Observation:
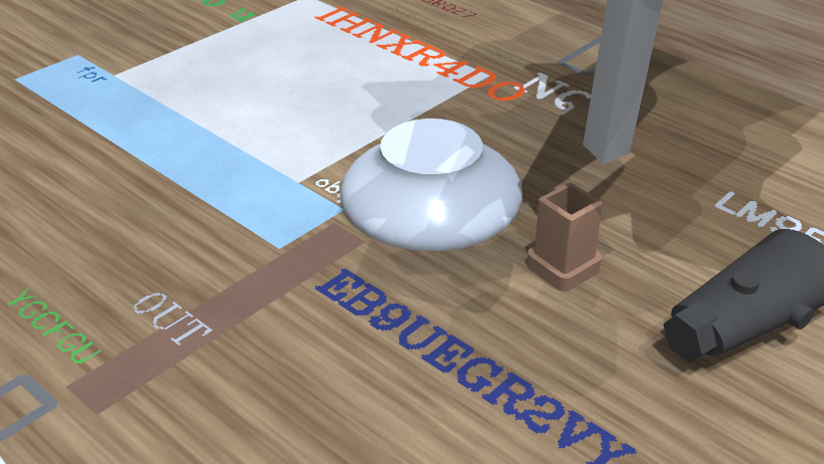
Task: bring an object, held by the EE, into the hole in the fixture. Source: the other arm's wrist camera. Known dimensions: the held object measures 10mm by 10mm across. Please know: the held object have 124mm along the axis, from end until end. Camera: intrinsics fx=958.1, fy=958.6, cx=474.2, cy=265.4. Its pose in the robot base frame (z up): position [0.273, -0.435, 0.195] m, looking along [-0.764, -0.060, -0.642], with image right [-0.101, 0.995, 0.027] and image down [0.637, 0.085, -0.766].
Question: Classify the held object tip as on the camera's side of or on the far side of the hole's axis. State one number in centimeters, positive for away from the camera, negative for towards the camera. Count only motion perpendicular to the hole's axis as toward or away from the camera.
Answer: -0.1
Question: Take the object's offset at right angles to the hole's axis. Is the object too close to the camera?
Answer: Yes.
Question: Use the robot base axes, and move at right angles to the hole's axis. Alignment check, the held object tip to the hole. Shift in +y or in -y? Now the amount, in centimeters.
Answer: -y, 0.8 cm
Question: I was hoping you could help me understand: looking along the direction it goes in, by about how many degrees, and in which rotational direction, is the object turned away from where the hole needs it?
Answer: 9° clockwise
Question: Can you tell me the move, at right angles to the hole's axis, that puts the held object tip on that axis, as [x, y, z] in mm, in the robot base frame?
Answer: [-1.7, -8.3, 0.0]
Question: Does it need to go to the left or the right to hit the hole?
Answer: left
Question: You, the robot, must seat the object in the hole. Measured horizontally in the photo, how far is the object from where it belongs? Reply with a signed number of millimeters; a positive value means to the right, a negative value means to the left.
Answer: +8 mm
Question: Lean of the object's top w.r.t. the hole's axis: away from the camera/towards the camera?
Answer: Towards
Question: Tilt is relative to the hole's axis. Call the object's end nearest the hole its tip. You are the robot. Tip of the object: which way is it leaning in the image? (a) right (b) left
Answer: b
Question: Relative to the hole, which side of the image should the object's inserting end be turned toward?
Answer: Right
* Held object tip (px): (606, 148)
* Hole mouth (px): (570, 200)
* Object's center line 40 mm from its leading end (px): (629, 30)
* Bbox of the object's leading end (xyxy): [581, 132, 631, 164]
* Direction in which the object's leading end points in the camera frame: [-0.04, 0.66, 0.75]
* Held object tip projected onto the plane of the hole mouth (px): (598, 205)
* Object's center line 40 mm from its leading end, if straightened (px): (624, 17)
